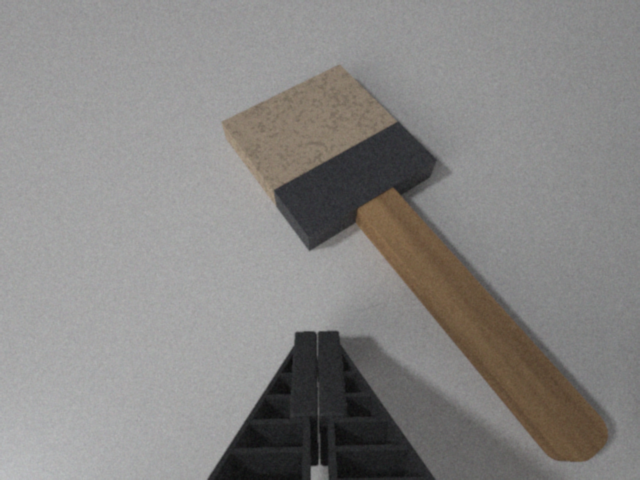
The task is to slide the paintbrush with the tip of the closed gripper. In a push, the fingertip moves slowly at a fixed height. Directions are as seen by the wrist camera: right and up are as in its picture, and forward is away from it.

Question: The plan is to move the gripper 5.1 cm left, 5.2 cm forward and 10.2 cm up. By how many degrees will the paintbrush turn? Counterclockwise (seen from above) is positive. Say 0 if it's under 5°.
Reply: 0

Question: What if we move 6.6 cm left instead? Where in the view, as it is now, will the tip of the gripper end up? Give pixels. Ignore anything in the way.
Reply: (127, 354)

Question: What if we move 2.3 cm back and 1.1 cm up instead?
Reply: (316, 338)
